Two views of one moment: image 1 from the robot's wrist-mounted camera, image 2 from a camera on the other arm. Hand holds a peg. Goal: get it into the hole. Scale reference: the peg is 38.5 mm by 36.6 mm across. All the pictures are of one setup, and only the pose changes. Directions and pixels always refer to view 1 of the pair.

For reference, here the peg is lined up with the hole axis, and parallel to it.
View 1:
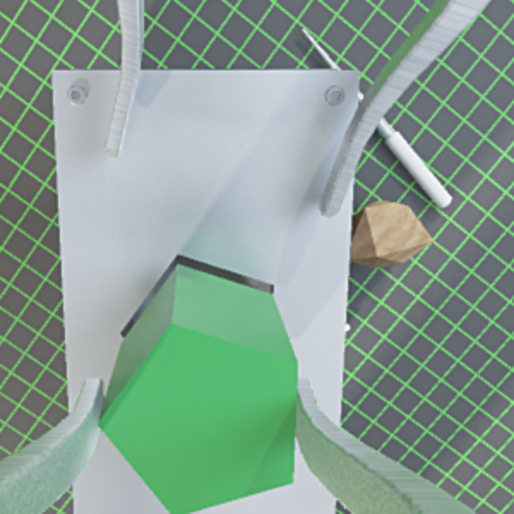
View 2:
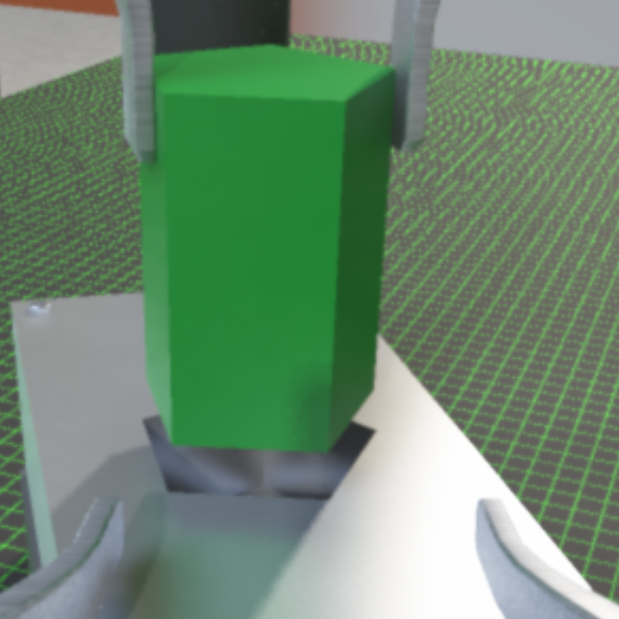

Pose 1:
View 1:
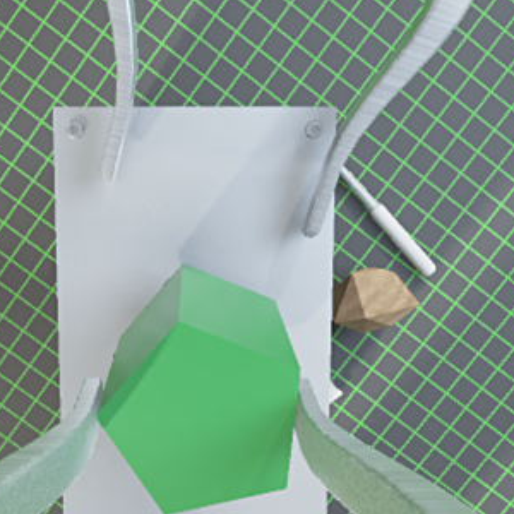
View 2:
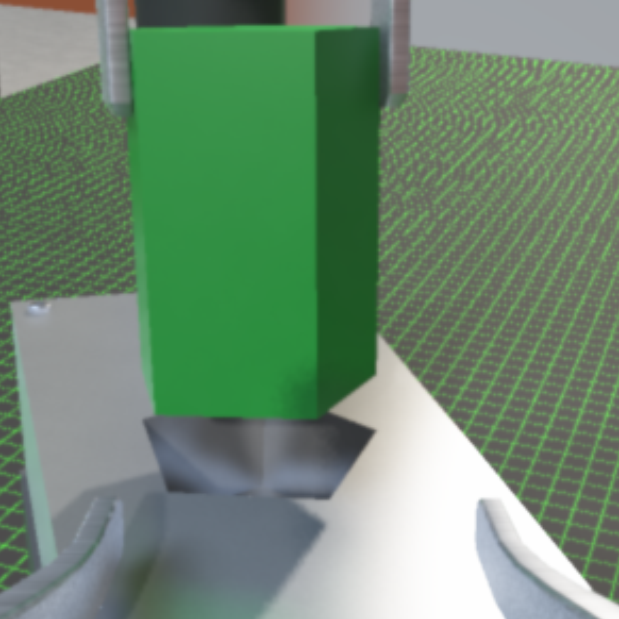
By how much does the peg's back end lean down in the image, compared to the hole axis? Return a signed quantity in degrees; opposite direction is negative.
+9
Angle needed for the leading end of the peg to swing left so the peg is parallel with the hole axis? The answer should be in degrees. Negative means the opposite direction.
0
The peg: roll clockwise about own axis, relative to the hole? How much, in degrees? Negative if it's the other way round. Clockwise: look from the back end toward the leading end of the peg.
+4

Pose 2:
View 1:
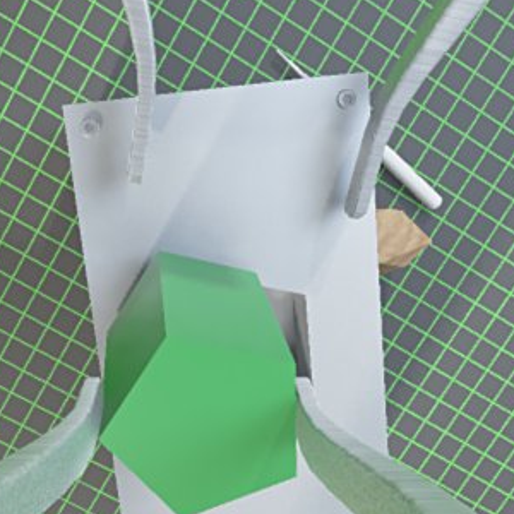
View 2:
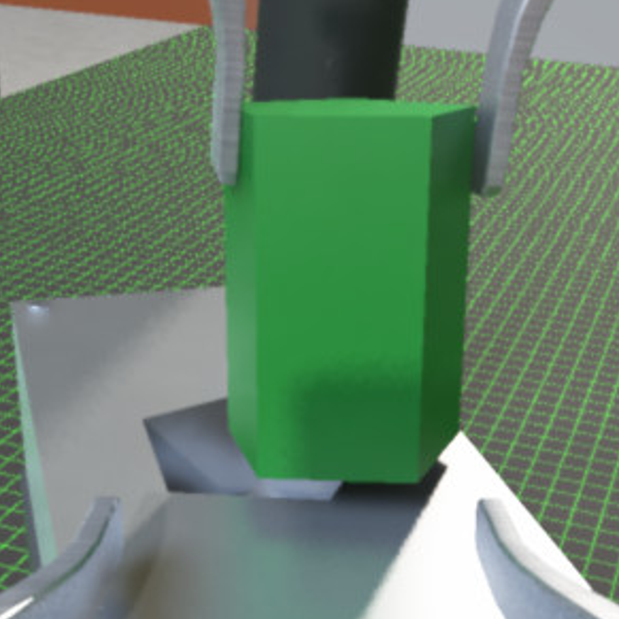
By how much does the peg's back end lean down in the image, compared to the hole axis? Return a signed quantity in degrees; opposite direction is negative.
+9
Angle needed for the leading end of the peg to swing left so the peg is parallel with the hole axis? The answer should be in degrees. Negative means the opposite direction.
0
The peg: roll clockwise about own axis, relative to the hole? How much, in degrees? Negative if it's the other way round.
+2
